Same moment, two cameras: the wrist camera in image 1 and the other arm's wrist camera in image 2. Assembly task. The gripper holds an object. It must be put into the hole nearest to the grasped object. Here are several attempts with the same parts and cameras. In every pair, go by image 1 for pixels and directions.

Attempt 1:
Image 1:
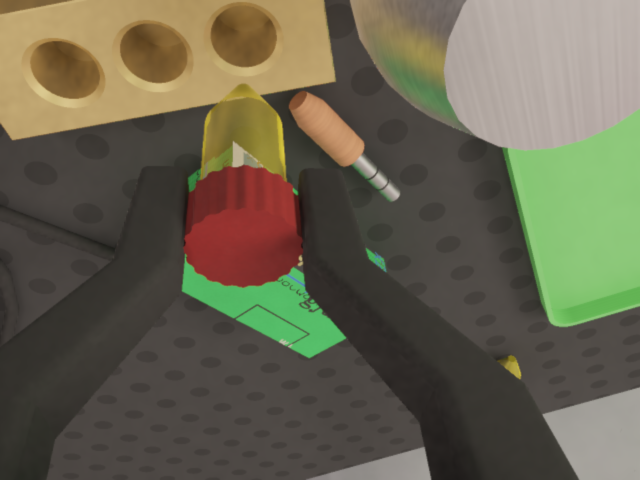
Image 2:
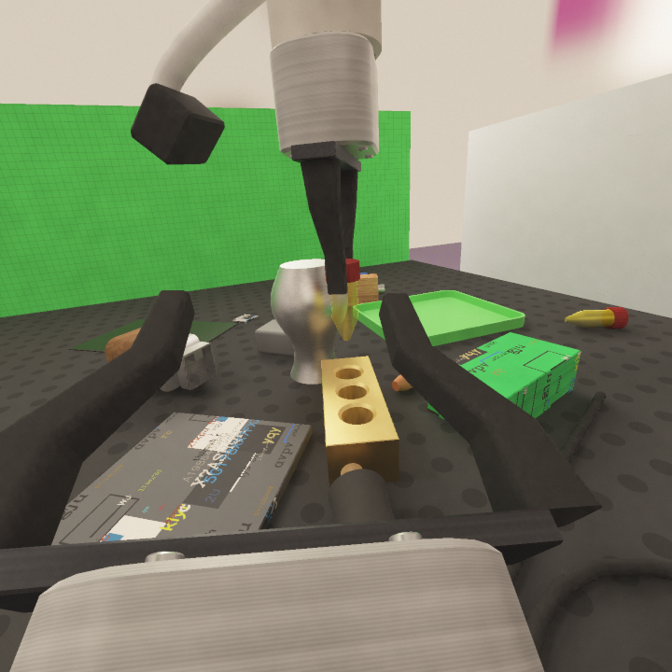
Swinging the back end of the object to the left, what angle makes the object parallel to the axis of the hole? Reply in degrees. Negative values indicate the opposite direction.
0.0
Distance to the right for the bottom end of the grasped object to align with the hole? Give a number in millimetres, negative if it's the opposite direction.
+0.1
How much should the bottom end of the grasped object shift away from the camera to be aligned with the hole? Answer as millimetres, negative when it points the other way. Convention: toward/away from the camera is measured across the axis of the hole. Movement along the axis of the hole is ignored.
-0.2
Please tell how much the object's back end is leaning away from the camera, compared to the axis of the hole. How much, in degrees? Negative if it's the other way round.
0.0
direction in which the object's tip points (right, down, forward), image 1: [-0.09, -0.73, 0.67]
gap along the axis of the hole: 23.8 mm

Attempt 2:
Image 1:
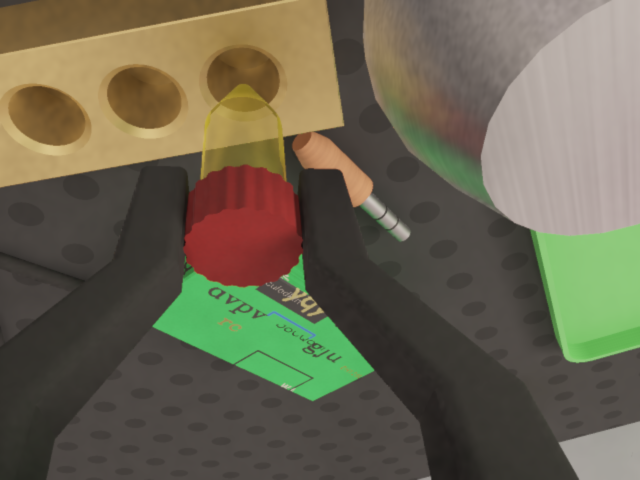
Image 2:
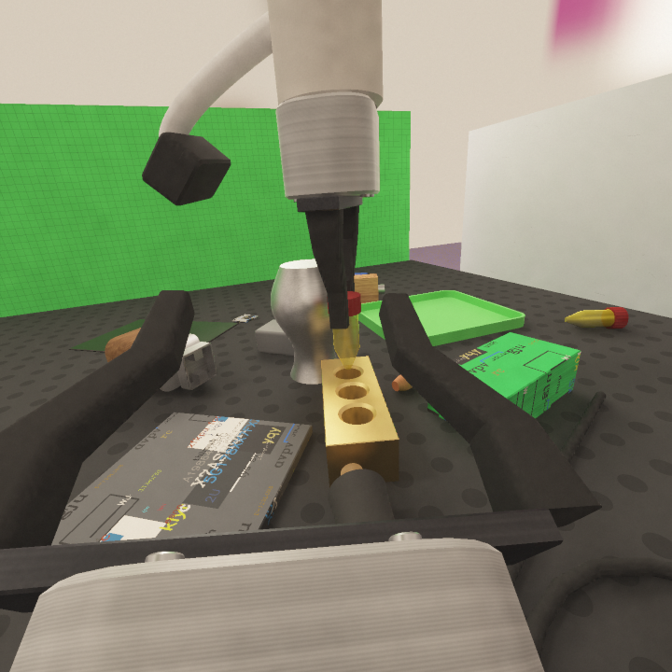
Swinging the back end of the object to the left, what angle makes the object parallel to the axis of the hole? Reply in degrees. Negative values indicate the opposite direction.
0.0
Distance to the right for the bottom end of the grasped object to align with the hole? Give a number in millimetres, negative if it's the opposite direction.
0.0
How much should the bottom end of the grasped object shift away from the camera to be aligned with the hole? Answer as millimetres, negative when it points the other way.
0.0
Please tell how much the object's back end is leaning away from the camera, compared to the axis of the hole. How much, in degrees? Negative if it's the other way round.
0.0
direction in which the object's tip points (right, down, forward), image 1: [-0.09, -0.73, 0.68]
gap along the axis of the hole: 2.9 mm
